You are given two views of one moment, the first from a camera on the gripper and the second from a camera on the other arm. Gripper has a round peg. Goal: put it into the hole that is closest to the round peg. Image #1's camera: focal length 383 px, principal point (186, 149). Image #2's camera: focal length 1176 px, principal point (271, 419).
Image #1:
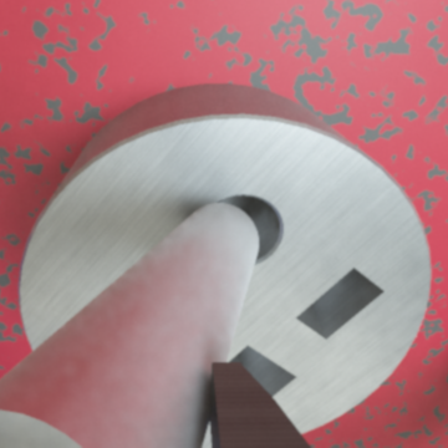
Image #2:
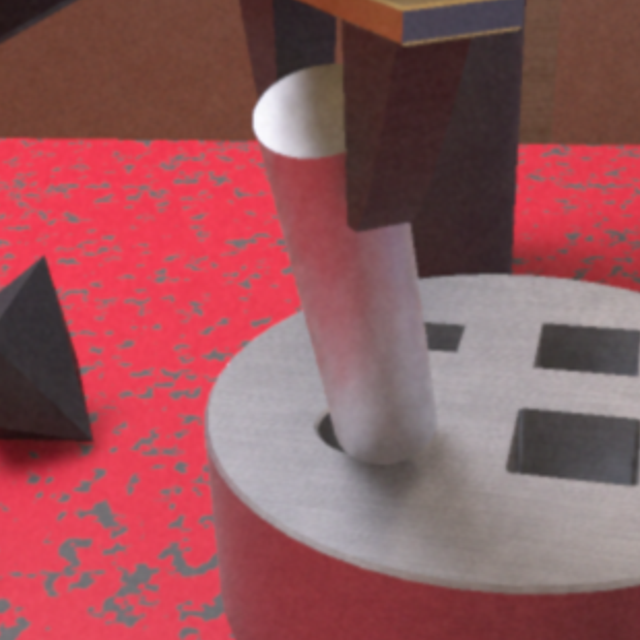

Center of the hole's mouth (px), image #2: (372, 424)
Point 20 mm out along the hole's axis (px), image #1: (250, 265)

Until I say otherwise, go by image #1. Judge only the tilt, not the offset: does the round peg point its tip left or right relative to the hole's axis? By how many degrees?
Right, 12.4°

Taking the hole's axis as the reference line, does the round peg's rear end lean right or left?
Left
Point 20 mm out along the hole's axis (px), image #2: (371, 361)
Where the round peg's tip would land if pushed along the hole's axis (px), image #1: (218, 231)
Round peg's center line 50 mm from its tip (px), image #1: (182, 299)
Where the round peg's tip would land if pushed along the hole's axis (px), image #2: (385, 439)

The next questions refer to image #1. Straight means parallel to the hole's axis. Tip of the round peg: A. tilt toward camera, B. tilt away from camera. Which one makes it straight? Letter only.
A
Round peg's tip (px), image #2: (385, 421)
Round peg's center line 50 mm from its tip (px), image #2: (360, 299)
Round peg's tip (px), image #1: (220, 240)

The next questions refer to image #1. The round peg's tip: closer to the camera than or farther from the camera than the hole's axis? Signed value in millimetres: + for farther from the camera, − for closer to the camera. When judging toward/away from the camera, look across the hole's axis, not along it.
-2.4

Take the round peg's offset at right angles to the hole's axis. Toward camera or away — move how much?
2.4 mm away from the camera.
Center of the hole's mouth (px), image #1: (241, 232)

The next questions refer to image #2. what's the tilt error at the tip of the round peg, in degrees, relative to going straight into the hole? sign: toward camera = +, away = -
-22.7°

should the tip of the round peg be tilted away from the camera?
no
